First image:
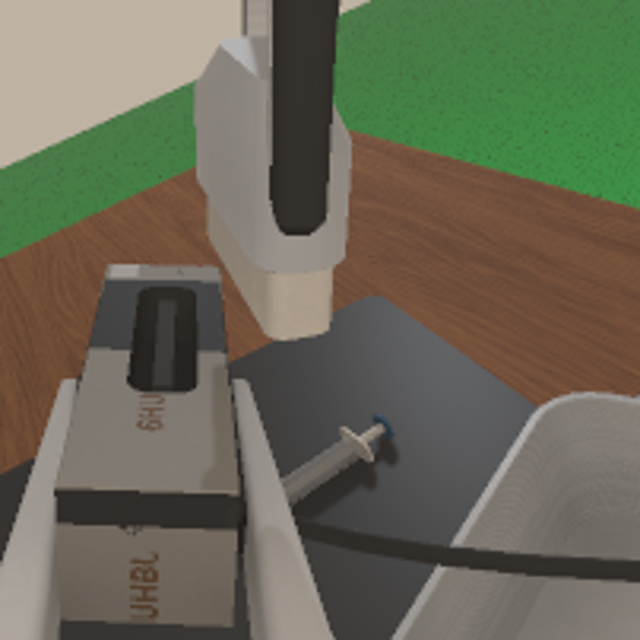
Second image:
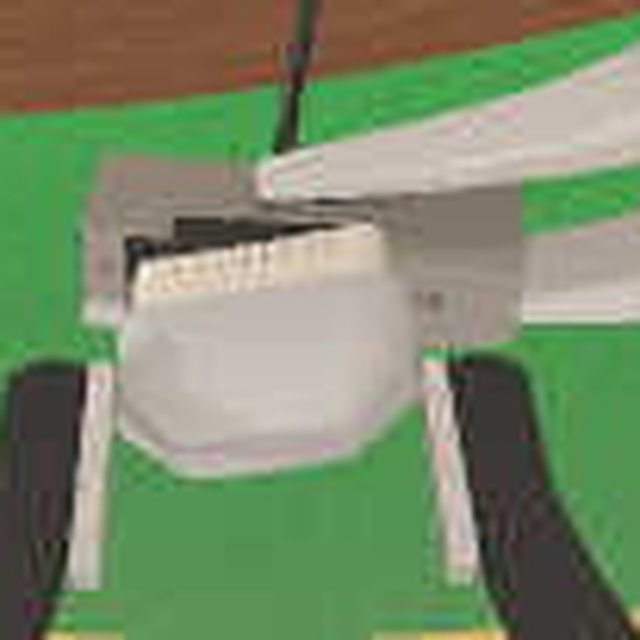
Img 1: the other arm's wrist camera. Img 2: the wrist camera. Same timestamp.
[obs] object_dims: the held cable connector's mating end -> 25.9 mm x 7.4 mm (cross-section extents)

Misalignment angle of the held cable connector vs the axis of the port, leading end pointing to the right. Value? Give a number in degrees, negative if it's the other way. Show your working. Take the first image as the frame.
Leading end at (263, 277)
20 mm back along its center line: (265, 119)
If it were straight, that would be at (273, 112)
The difference has a component of 9.1 px to the left
At about 9.18 px/mm, that's 9.1 / 9.18 = 1.0 mm
Its back end leans asin(1.0 / 20) = 3° that way, so its leading end points to the right
Answer: 3

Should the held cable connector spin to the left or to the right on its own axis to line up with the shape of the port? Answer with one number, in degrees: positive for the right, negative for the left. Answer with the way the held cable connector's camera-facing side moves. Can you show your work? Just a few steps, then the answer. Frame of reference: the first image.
Across its leading end, its midline runs from (233, 282) to (292, 272)
Matched to the port, that would run from (232, 278) to (294, 276)
So it's rolled about 14° to the right
Answer: -14

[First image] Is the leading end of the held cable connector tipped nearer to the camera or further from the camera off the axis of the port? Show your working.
Leading end at (263, 277)
20 mm back along its center line: (265, 119)
If it were straight, that would be at (273, 112)
The difference has a component of 5.0 px nearer to the camera
At about 2.18 px/mm, that's 5.0 / 2.18 = 2.3 mm
Its back end leans asin(2.3 / 20) = 7° that way, so its leading end points further from the camera
Answer: further

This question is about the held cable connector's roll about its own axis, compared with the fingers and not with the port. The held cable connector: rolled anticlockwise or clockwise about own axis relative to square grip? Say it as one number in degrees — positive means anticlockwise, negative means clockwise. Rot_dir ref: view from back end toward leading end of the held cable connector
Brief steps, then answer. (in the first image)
Across its leading end, its midline runs from (233, 282) to (292, 272)
Square in the fingers, that would run from (232, 278) to (294, 276)
So it's rolled about 14° anticlockwise
Answer: 14

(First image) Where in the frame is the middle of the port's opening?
(165, 333)

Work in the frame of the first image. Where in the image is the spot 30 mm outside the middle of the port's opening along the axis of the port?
(168, 93)

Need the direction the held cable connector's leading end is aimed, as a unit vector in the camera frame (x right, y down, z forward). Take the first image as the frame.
[0.05, 0.89, 0.45]

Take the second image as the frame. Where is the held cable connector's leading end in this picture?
(261, 264)

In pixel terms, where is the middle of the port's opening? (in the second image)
(262, 290)

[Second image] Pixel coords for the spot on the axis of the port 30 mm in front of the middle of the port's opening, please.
(234, 476)

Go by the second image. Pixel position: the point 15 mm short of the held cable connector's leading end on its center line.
(265, 364)

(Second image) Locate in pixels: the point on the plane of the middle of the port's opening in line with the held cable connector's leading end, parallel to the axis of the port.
(268, 218)

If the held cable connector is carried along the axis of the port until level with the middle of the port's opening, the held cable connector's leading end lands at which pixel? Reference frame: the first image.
(259, 337)
